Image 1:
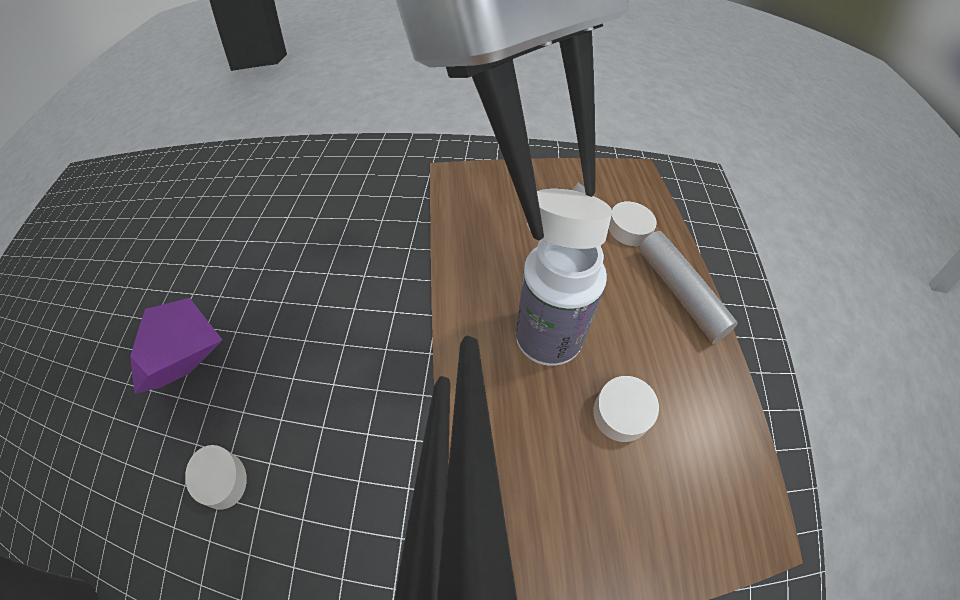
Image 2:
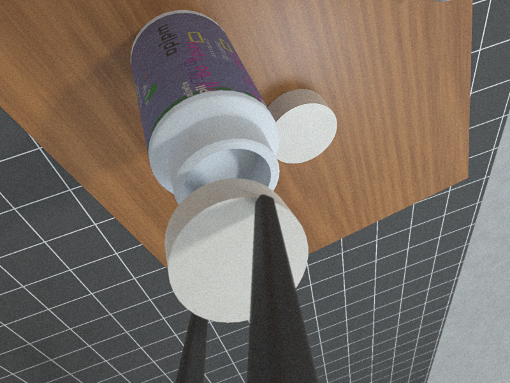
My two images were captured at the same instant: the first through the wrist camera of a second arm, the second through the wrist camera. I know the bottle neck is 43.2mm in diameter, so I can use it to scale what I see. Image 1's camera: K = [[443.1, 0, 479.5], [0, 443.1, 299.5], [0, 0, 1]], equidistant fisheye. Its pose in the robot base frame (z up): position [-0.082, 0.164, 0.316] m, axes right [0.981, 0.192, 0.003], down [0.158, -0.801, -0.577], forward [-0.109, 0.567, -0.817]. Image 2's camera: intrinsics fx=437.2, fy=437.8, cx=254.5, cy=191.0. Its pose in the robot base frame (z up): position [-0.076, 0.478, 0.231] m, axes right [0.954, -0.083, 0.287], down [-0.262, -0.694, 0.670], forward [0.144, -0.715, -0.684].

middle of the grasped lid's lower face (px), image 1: [566, 230]
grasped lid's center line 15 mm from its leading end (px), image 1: [571, 207]
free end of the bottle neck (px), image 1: [570, 250]
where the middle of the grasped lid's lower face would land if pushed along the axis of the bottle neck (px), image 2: [216, 196]
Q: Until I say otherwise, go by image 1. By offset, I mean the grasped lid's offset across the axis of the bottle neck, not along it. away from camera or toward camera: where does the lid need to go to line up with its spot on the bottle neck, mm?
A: away from camera, 6 mm
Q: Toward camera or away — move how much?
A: 6 mm away from the camera.
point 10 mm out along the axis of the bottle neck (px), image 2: [235, 201]
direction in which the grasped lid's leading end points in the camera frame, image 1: [-0.08, 0.83, 0.56]
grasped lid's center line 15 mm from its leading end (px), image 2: [239, 259]
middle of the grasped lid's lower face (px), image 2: [230, 238]
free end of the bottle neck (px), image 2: [228, 184]
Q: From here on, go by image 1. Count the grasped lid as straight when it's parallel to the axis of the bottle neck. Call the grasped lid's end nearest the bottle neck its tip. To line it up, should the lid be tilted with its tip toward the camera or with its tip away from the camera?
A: Tilt it 21° with its tip away from the camera.
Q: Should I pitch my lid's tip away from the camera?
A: Yes.
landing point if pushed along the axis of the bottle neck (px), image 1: [561, 255]
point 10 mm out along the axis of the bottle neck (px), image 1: [573, 240]
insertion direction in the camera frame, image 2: [-0.29, -0.67, 0.68]
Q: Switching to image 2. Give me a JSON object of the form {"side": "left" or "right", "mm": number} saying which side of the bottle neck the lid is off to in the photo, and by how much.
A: {"side": "left", "mm": 6}
